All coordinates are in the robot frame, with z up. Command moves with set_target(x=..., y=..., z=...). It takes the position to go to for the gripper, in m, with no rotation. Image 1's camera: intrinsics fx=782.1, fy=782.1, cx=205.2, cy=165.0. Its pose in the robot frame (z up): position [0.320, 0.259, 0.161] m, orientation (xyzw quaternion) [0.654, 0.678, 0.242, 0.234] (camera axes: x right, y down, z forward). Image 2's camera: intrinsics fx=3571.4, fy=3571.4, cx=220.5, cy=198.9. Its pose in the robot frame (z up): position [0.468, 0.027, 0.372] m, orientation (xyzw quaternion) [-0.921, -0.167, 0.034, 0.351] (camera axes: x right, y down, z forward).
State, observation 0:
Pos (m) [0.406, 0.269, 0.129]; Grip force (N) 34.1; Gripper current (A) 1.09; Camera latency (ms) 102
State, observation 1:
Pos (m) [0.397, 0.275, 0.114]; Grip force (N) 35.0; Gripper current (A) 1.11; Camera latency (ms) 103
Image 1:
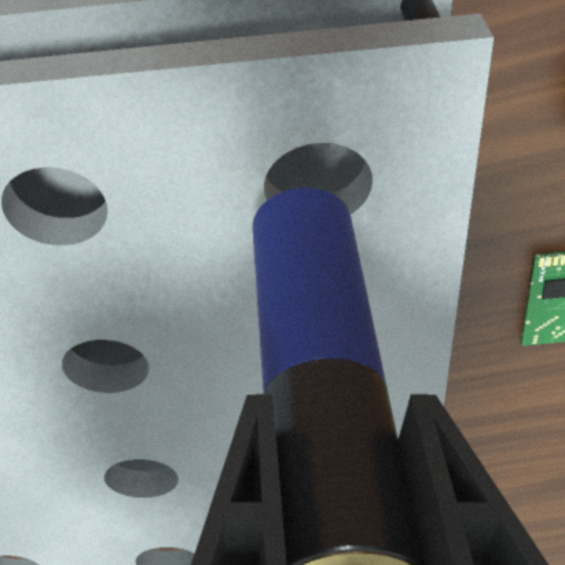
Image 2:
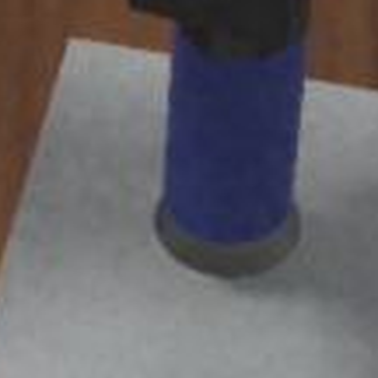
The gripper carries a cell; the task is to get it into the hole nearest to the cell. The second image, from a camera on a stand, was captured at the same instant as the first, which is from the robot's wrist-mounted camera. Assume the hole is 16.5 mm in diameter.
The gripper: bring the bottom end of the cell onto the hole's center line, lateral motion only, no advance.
set_target(x=0.396, y=0.278, z=0.114)
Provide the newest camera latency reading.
103 ms
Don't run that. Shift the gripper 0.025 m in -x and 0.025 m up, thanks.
set_target(x=0.372, y=0.275, z=0.139)
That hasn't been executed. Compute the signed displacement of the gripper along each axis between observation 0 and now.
[-0.009, 0.006, -0.015]
